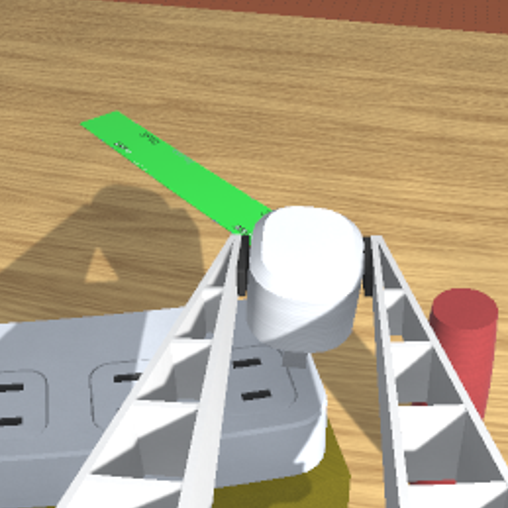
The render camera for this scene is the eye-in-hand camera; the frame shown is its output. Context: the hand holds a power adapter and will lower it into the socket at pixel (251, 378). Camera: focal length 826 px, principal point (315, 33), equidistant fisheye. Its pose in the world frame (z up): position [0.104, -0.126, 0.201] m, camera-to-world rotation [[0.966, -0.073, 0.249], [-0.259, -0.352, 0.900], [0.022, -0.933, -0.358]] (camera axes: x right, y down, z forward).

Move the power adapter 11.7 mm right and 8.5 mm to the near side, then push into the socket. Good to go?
No. That move goes the wrong way. Tilt the power adapter's top 4° left and 9° to the far side, pivoting on its tip. Roll it 16° counterclockwise, as seen from its top. Move the power adapter 11.7 mm left and 8.5 mm to the near side. Then guide it straight in.

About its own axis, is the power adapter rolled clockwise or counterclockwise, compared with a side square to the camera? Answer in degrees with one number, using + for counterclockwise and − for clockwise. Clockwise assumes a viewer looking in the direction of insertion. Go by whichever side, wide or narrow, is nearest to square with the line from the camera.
4

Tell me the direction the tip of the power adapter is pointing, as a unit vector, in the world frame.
[-0.03, 0.18, -0.98]

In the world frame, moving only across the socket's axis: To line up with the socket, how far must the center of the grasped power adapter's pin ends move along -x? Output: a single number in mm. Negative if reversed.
13.2

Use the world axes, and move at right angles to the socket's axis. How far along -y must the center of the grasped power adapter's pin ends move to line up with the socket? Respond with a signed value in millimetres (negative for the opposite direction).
5.8

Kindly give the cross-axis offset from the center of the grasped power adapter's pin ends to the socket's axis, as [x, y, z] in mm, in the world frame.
[-13.2, -5.8, 0.0]

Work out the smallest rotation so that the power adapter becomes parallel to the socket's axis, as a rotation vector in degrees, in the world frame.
[-10, -2, 0]

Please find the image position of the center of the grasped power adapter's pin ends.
(294, 348)

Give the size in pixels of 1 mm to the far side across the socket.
2.6

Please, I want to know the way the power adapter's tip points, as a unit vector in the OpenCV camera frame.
[-0.10, 0.86, 0.50]

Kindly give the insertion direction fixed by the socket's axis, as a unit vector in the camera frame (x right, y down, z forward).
[-0.02, 0.93, 0.36]

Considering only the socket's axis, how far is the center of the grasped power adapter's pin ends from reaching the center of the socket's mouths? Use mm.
3.5 mm

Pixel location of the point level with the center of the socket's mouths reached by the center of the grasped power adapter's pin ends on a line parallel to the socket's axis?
(294, 357)

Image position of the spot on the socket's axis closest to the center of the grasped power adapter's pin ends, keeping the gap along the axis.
(251, 369)

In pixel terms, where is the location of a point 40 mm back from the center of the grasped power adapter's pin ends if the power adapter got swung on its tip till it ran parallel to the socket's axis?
(295, 229)
